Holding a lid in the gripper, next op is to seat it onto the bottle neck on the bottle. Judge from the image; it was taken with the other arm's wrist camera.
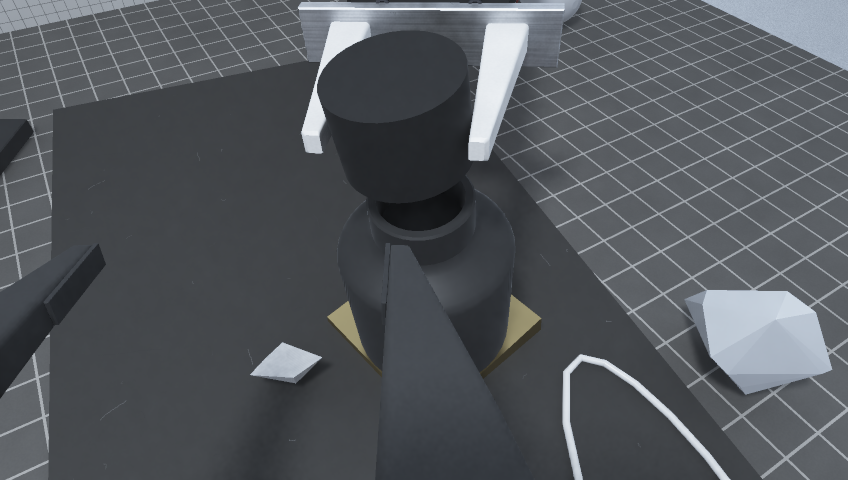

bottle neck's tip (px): (420, 196)
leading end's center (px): (409, 154)
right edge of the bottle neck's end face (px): (473, 190)
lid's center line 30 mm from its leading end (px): (391, 75)
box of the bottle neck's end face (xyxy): [367, 159, 473, 237]
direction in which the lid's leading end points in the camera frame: [0.16, 0.62, 0.77]
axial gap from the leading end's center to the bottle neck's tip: 19.4 mm
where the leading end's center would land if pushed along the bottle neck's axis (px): (413, 196)
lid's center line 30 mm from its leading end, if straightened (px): (400, 74)
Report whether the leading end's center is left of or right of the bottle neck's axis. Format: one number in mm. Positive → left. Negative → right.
2.3
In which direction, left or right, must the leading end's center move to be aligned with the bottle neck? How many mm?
right, 2.3 mm
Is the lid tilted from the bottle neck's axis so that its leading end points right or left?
right
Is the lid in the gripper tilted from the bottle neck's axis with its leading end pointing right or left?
right
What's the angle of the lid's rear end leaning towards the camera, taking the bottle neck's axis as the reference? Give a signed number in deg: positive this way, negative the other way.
-1
